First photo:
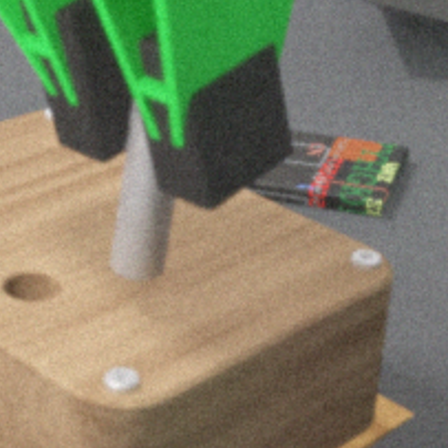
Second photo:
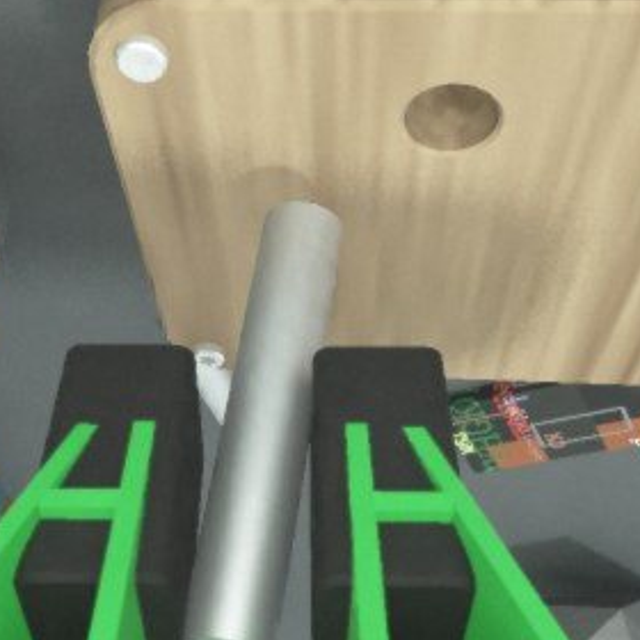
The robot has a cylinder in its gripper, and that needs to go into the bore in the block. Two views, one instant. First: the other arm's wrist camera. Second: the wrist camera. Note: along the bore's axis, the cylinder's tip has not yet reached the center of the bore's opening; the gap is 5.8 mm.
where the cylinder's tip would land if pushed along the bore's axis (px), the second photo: (307, 176)
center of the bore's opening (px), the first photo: (33, 285)
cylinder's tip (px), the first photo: (137, 267)
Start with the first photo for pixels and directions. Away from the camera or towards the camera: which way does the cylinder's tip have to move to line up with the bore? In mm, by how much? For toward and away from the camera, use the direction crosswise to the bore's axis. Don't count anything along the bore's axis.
4.6 mm away
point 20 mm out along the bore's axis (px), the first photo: (33, 161)
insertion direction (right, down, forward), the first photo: [-0.03, 0.90, 0.44]
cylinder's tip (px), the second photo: (304, 222)
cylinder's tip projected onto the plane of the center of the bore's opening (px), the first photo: (135, 303)
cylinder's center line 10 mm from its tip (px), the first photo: (146, 206)
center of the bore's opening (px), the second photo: (451, 122)
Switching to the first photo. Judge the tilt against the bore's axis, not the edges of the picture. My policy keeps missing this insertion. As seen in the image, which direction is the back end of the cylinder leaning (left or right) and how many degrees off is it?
Right, 5 degrees
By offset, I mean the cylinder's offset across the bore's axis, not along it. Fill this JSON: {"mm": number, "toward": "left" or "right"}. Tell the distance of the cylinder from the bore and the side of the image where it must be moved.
{"mm": 15.0, "toward": "left"}
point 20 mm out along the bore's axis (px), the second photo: (455, 303)
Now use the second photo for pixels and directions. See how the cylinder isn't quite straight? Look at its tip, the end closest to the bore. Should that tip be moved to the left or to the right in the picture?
Left
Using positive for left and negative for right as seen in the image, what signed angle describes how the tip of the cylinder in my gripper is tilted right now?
-5°
